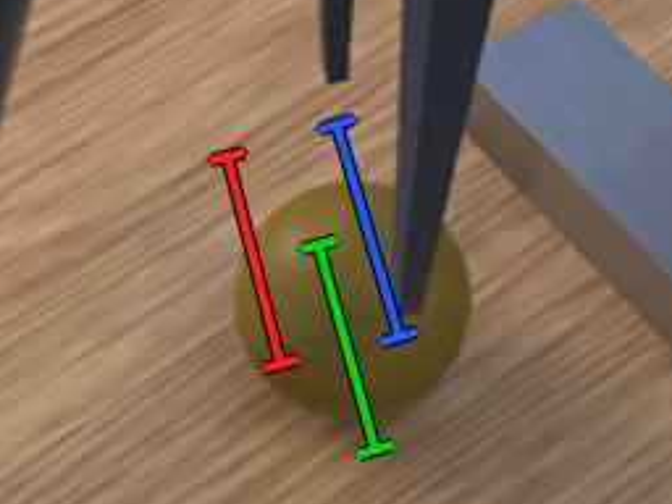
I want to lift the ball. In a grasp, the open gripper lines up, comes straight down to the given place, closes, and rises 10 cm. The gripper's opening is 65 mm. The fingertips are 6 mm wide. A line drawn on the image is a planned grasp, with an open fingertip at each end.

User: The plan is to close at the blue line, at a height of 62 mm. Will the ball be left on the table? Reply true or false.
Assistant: true
